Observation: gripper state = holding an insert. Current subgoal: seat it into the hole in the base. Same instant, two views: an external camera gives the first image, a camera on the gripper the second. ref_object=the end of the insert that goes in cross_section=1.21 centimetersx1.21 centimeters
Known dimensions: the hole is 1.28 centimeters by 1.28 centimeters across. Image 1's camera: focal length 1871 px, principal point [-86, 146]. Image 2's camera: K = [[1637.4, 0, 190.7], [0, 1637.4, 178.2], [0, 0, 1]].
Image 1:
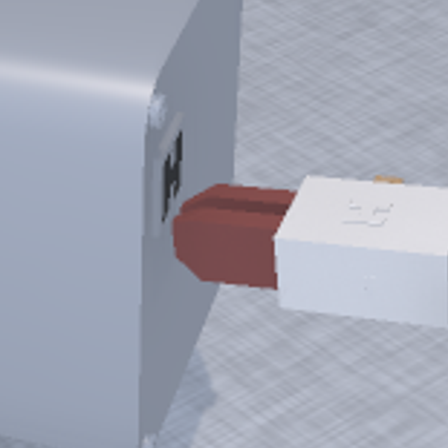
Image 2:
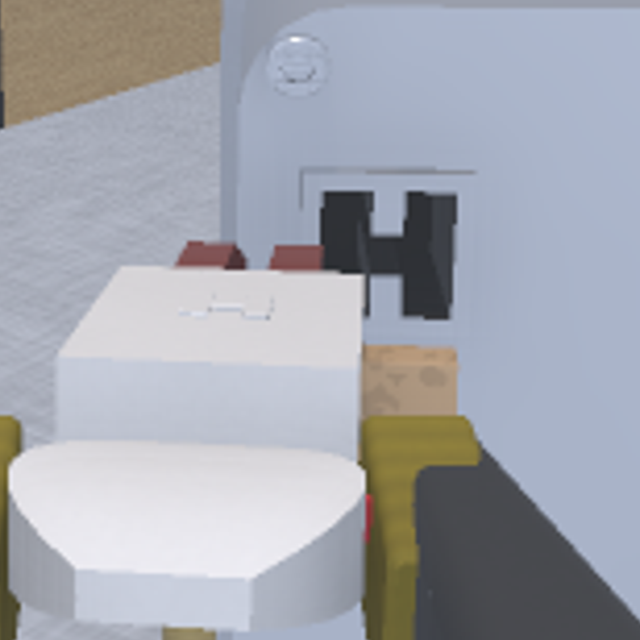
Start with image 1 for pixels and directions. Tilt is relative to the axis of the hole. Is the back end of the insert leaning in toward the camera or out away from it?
toward

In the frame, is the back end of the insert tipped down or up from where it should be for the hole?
up

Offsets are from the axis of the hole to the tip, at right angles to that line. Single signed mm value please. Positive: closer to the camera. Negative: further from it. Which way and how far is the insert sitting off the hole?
9

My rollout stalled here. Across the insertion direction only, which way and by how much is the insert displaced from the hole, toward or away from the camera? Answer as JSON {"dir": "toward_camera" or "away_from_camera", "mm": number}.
{"dir": "toward_camera", "mm": 9}

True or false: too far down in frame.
True

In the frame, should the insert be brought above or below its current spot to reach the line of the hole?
Above

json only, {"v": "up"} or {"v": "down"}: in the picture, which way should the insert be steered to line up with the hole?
{"v": "up"}
